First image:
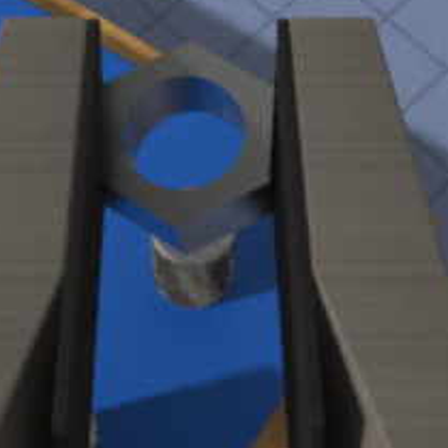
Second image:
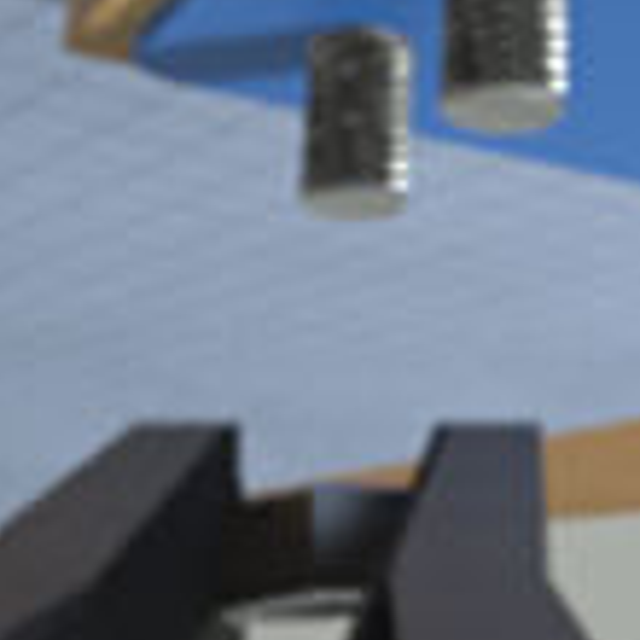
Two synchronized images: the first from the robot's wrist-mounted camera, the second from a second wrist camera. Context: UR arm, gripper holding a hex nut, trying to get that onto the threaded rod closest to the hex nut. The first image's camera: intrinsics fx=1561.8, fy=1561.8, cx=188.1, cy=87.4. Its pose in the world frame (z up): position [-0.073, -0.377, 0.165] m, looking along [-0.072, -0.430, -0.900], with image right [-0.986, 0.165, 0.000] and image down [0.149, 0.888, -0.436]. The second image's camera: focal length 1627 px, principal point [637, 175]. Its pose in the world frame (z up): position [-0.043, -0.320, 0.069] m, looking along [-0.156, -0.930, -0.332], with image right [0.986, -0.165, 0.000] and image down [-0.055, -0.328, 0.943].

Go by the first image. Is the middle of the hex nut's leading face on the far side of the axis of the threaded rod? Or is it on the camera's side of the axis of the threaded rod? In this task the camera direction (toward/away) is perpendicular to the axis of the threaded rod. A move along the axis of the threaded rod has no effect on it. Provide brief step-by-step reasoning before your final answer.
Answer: The first image: leading end at [193, 165], threaded rod at [193, 225]
The second image: leading end at [324, 504], threaded rod at [351, 207]
Let g be the gap along the axis, d the offset away from the first image's camera, and s the offset to the right in the first image
s ≈ 0.0 mm
In the first image it looks 4.6 mm out along the axis: 0.36 g + 0.93 d = 4.6
In the second image it looks 19.7 mm out along the axis: 0.95 g + 0.3 d + 0.05 s = 19.7
Solving: g = 21.8 mm, d = -3.5 mm
Final answer: Camera's side

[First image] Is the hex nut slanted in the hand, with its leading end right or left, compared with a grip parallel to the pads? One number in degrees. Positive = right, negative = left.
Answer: 6

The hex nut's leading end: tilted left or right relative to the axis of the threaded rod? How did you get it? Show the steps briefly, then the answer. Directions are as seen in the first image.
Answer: Leading end at [193, 165]
10 mm back along its center line: [178, 115]
If it were straight, that would be at [194, 110]
The difference has a component of 15.3 px left
At about 14.04 px/mm, that's 15.3 / 14.04 = 1.1 mm
Its back end leans asin(1.1 / 10) = 6° that way, so its leading end points right
Final answer: Right
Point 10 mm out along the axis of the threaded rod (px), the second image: [343, 342]
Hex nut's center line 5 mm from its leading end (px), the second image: [327, 581]
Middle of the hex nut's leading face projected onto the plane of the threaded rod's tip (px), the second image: [344, 192]
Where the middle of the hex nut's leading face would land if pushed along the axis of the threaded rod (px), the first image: [193, 260]
